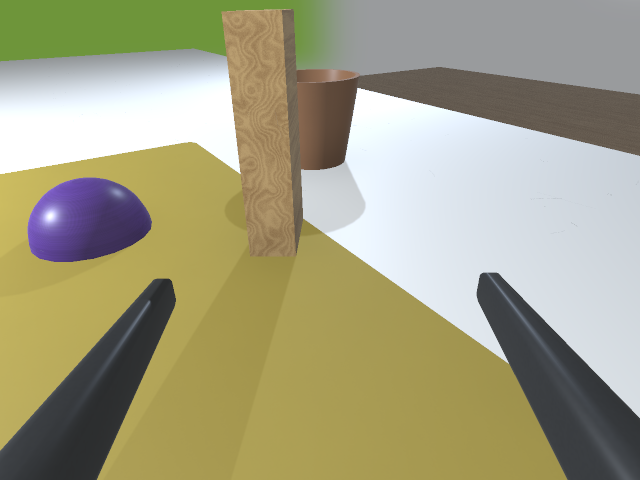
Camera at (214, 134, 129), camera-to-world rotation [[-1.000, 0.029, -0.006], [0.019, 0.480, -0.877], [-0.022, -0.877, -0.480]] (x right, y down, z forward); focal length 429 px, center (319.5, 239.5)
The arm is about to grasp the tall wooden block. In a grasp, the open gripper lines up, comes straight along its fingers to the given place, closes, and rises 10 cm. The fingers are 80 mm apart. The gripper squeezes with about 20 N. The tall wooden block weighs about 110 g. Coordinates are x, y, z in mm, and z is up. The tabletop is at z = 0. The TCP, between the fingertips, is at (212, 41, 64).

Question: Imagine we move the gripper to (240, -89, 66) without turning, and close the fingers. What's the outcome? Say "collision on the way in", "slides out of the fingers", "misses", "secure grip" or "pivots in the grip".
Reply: secure grip

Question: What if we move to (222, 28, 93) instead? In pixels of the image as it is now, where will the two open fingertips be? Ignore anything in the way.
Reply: (130, 171) and (441, 164)

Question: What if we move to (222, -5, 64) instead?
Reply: (183, 217) and (407, 212)

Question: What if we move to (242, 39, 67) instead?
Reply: (58, 280) and (363, 274)

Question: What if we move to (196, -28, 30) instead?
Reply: (267, 262) and (449, 259)
